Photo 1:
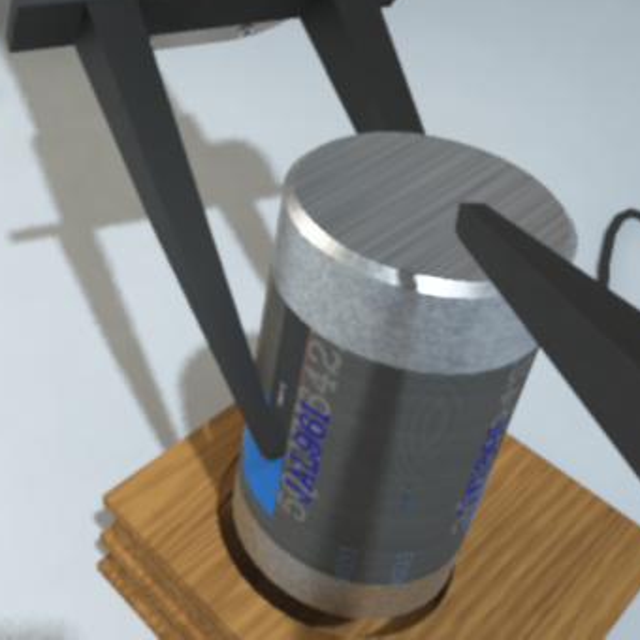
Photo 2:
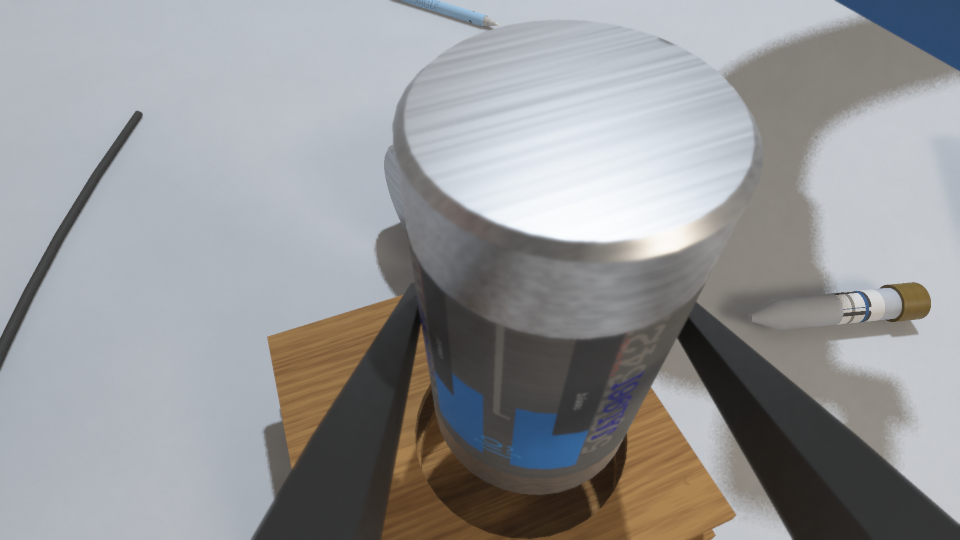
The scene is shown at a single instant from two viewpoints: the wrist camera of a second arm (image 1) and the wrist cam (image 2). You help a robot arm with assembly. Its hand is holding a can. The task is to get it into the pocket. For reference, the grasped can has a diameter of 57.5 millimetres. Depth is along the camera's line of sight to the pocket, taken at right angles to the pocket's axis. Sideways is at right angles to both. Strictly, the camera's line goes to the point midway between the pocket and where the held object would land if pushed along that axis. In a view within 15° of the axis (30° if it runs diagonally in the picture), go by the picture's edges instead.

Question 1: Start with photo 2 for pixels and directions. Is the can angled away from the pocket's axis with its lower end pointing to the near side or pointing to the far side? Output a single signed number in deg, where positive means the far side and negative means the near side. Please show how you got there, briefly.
Lower end at (530, 398)
50 mm back along its center line: (545, 305)
If it were straight, that would be at (542, 296)
The difference has a component of 9.0 px to the near side
At about 3.38 px/mm, that's 9.0 / 3.38 = 2.7 mm
Its rear end leans asin(2.7 / 50) = 3° that way, so its lower end points to the far side
Answer: +3
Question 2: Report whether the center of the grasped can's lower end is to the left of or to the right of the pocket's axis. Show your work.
Lower end at (530, 398), pocket at (520, 426)
Gap along the axis ≈ 8.8 mm
Pushed straight in, it lands at (528, 412)
Its miss has a component of 6.6 px right
Scale that way ≈ 3.24 px/mm
Offset = 6.6 / 3.24 = 2.0 mm
Answer: Right
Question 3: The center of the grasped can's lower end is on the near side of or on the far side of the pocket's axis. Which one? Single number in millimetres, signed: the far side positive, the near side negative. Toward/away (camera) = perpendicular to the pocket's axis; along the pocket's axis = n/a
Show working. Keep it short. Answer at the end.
Photo 2: lower end at (530, 398), pocket at (520, 426)
Photo 1: lower end at (340, 521), pocket at (333, 522)
Let g be the gap along the axis, d the offset away from photo 2's camera, and s the offset to the right in photo 2
s ≈ 2.0 mm
In photo 2 it looks 8.5 mm out along the axis: 0.43 g + 0.9 d - 0.01 s = 8.5
In photo 1 it looks 0.9 mm out along the axis: 0.6 g - 0.64 d - 0.48 s = 0.9
Solving: g = 8.7 mm, d = 5.3 mm
Answer: +5.3
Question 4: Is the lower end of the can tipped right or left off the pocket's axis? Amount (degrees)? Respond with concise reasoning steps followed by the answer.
Lower end at (530, 398)
50 mm back along its center line: (545, 305)
If it were straight, that would be at (542, 296)
The difference has a component of 3.3 px right
At about 4.32 px/mm, that's 3.3 / 4.32 = 0.8 mm
Its rear end leans asin(0.8 / 50) = 1° that way, so its lower end points left
Answer: 1° left
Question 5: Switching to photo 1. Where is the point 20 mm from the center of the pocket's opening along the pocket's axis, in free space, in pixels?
(348, 478)
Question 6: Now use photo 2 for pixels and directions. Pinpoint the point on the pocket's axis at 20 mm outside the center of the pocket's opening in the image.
(523, 395)
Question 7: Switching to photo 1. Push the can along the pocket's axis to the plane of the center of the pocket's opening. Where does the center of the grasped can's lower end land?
(333, 540)
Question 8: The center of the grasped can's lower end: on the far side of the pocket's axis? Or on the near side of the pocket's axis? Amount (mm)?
5.5 mm to the near side
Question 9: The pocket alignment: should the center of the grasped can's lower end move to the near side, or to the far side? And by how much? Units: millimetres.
5.5 mm to the far side
